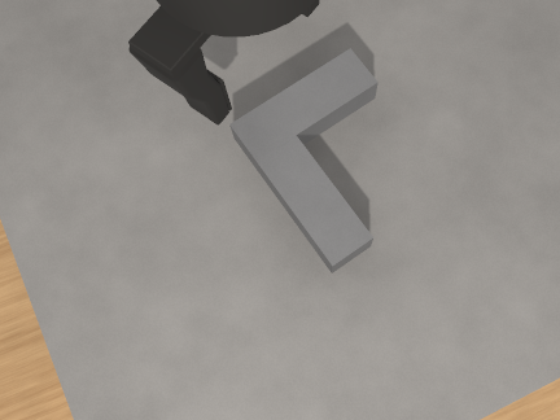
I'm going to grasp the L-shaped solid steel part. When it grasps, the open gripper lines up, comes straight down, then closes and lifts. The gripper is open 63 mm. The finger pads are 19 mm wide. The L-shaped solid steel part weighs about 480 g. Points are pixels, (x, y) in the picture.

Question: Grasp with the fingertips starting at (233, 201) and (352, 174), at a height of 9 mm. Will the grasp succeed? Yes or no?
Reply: Yes
